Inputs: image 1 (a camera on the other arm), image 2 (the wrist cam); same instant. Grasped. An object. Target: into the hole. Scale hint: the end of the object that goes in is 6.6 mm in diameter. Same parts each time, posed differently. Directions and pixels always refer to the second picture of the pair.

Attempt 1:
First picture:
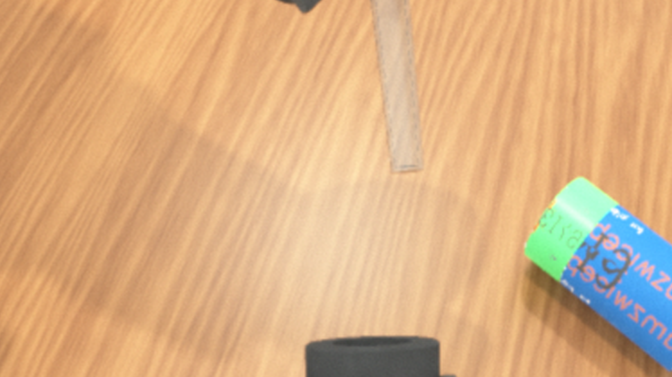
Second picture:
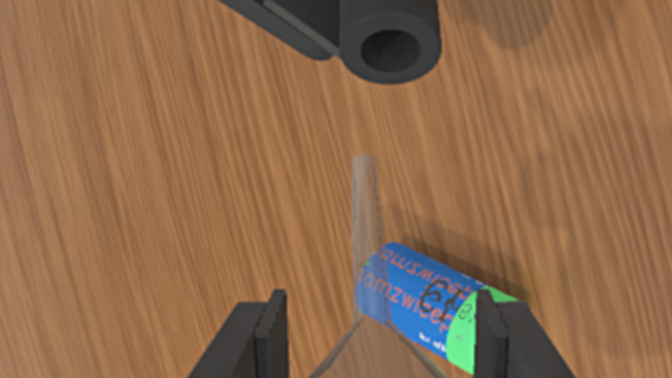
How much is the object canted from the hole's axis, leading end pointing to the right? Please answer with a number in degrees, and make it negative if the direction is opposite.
-2
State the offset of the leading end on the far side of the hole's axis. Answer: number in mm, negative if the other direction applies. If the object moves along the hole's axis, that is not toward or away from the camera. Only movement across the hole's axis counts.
4
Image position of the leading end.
(364, 162)
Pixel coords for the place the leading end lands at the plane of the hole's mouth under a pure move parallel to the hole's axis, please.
(364, 63)

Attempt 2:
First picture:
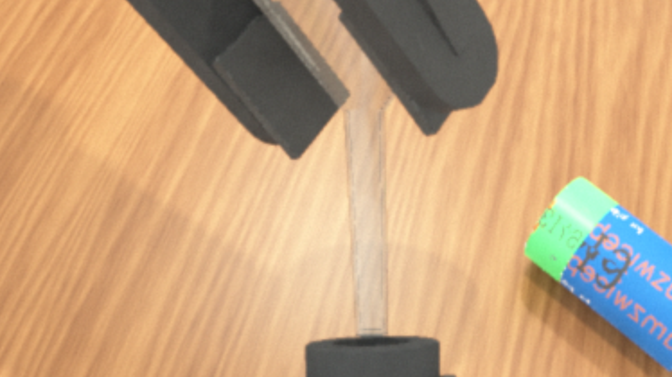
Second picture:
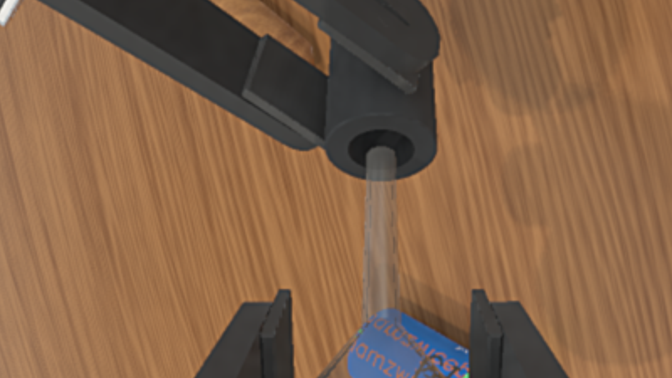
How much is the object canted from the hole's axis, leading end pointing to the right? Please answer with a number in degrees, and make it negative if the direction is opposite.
0
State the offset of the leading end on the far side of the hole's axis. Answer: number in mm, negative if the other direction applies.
0
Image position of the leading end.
(381, 155)
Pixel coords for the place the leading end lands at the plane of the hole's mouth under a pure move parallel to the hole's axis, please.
(381, 150)

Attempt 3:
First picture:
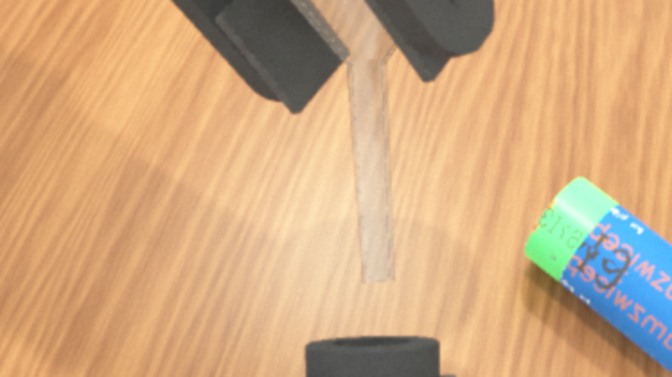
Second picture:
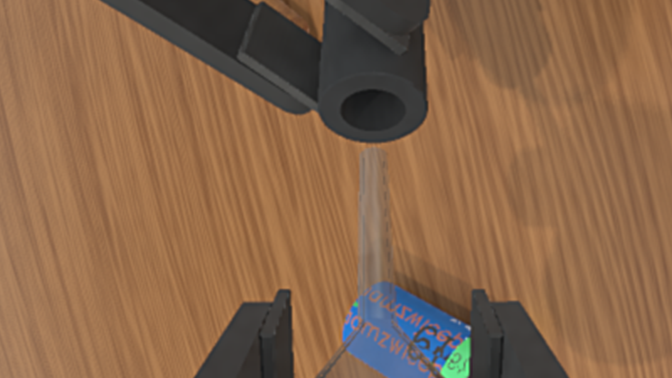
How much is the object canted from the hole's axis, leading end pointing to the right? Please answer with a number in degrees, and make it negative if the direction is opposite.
-1
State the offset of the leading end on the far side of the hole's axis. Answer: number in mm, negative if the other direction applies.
2
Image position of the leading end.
(373, 155)
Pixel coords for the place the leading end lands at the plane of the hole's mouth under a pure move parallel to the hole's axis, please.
(373, 117)
